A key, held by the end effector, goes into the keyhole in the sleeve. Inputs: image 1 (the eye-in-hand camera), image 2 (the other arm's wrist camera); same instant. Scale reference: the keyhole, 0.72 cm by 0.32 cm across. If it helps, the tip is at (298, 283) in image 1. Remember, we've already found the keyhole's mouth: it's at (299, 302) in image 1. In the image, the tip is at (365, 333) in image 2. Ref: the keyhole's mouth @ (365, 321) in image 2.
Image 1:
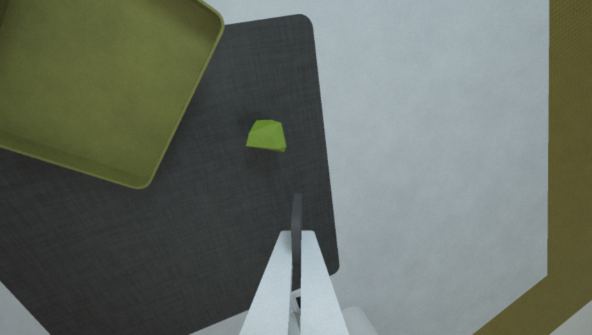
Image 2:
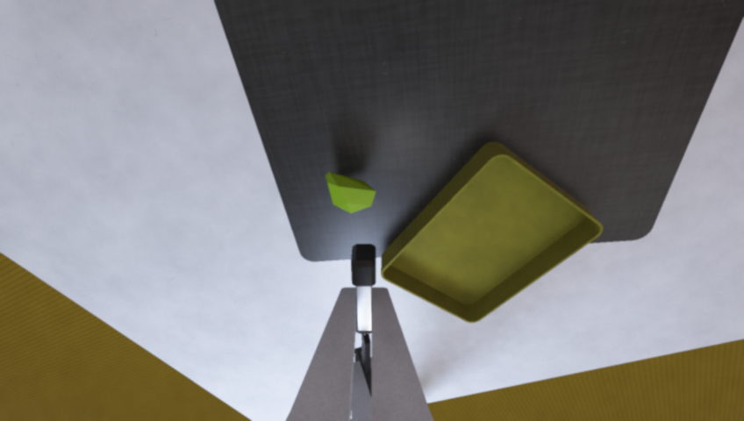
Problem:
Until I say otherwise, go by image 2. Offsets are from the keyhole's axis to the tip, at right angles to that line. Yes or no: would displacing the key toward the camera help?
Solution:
Yes

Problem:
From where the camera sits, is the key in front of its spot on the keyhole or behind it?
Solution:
behind

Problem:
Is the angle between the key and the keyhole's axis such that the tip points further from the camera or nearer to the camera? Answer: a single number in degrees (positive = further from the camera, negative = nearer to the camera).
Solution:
0.1

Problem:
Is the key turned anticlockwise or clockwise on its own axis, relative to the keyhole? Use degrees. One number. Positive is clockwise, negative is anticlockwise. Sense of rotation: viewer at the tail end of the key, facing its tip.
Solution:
19.4
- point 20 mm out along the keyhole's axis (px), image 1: (299, 276)
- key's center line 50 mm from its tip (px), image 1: (296, 208)
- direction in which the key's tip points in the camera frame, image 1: [0.01, 0.90, 0.44]
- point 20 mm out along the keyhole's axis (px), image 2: (365, 350)
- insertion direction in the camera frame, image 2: [0.00, -0.85, -0.53]
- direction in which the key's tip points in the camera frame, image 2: [0.00, -0.85, -0.53]
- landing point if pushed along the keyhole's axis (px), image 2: (365, 316)
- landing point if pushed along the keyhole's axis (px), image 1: (298, 297)

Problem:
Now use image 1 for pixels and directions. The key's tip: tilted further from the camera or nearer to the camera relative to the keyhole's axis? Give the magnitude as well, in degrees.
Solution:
further, 0.1 degrees
